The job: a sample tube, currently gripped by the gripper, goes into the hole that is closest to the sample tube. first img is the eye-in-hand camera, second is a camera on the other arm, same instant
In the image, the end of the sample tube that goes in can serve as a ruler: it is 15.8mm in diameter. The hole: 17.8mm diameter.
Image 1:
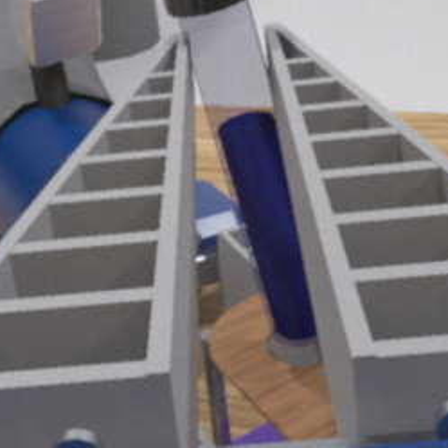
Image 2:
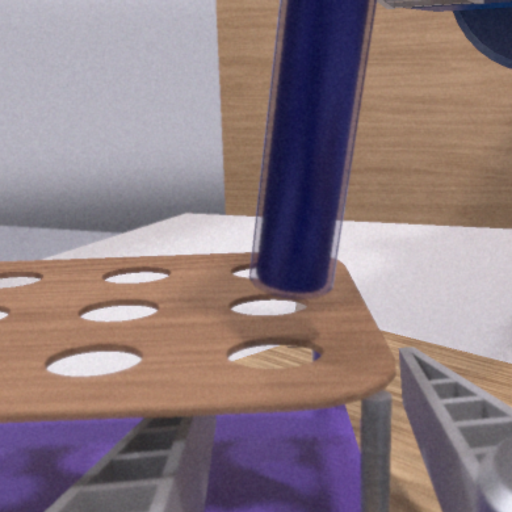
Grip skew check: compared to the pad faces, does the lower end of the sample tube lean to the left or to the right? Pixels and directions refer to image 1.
right

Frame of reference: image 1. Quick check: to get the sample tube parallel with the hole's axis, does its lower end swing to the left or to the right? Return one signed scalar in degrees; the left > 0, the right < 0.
9

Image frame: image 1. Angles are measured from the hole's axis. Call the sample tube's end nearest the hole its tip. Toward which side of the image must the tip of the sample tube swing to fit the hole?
Left

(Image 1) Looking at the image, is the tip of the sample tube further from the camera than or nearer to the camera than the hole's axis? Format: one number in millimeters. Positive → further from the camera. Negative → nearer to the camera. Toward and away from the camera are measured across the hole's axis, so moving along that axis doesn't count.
-7.9

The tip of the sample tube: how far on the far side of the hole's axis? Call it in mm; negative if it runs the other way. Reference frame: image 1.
-7.9

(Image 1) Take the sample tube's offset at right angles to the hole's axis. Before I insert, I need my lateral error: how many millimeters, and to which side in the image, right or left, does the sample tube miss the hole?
1.1 mm, right
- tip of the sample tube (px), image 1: (303, 326)
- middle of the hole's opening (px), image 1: (300, 342)
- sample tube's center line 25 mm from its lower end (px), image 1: (278, 238)
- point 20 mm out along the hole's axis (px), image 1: (294, 274)
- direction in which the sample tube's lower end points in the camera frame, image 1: [0.27, 0.92, 0.28]
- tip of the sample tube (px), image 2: (290, 286)
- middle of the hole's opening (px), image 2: (274, 352)
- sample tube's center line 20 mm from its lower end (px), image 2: (304, 180)
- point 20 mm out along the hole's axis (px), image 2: (271, 244)
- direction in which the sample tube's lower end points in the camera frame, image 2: [-0.11, 0.91, 0.39]
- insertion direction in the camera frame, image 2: [0.03, 0.95, 0.32]
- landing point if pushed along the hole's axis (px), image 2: (291, 339)
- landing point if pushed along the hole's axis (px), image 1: (306, 363)

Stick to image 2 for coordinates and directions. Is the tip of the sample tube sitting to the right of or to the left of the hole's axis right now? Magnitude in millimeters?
3.2 mm right

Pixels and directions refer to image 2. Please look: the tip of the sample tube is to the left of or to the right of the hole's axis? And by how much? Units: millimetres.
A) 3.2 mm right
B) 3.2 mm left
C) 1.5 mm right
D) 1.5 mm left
A
